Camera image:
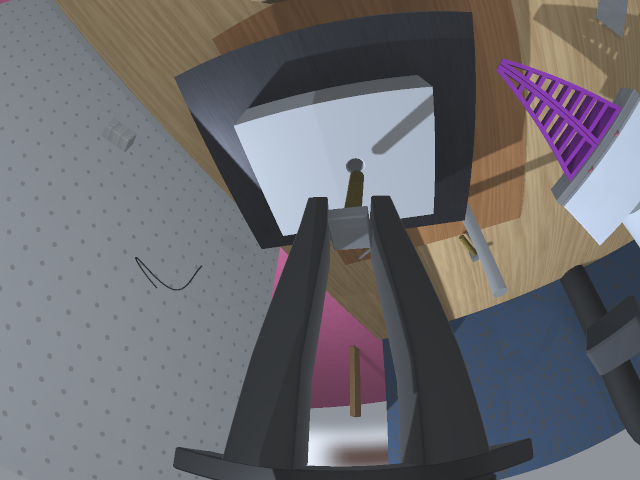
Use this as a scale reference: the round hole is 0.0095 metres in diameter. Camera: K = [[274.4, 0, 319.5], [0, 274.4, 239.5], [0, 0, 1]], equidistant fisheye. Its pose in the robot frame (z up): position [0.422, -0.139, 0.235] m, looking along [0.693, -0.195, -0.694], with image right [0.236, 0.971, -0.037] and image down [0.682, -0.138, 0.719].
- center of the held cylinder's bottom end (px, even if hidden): [357, 176]
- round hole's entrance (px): [355, 166]
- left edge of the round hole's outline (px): [347, 167]
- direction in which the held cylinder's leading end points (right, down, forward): [0.17, -0.61, 0.77]
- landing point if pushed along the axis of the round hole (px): [355, 166]

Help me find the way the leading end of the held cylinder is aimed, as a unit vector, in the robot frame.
[0.16, 0.09, -0.98]

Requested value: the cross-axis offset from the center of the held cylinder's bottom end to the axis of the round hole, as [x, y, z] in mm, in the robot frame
[0.0, 0.0, 0.0]

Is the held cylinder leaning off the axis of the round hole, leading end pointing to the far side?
yes

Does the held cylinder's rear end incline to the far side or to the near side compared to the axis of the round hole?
near side

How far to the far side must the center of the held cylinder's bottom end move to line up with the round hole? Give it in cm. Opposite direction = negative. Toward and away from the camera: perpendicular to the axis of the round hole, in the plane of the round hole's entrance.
0.00

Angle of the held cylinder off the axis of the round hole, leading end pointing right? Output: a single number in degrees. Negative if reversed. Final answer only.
6

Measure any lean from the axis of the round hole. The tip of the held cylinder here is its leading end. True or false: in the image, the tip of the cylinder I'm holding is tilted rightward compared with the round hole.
True
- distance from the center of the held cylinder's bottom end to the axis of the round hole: 0.00 cm
